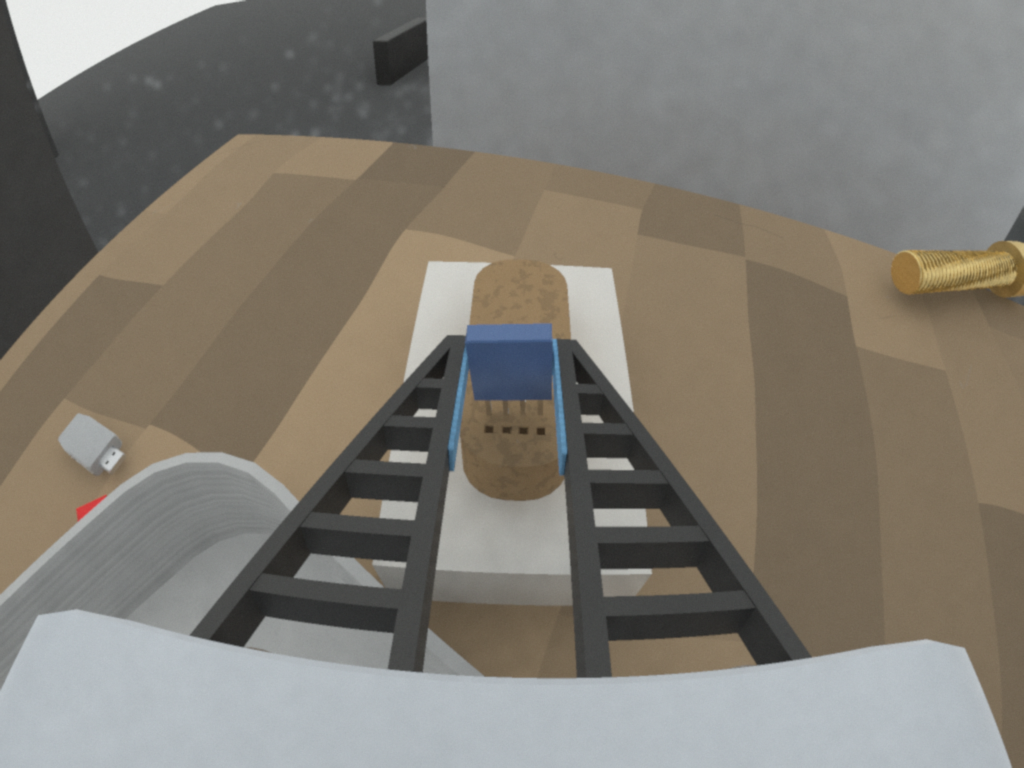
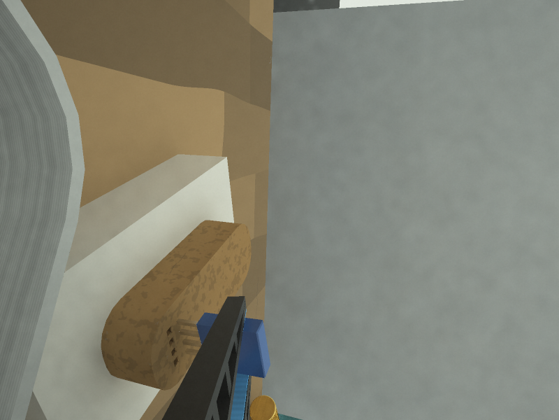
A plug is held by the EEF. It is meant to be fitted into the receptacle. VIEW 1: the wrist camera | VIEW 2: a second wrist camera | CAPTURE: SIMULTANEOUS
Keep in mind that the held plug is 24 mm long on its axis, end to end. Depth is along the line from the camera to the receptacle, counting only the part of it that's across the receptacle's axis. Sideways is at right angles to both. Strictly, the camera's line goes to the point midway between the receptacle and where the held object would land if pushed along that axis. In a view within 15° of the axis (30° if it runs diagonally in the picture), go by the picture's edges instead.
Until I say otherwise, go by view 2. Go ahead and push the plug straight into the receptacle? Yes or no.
No. Tilt the plug's tail end 3° toward the bottom of the picture and 3° further from the camera, pivoting on its leading end. Move the plug 3.0 mm toward the bottom of the picture and 2.3 mm nearer to the camera. Then push it straight in.
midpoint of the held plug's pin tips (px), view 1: (514, 413)
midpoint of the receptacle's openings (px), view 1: (515, 429)
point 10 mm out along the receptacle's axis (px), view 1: (516, 399)
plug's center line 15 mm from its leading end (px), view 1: (511, 365)
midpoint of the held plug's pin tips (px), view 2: (182, 336)
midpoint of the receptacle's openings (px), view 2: (173, 346)
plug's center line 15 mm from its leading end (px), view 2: (232, 344)
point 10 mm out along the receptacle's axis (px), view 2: (207, 354)
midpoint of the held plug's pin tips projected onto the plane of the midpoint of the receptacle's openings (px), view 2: (180, 336)
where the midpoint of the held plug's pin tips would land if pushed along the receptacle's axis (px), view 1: (514, 415)
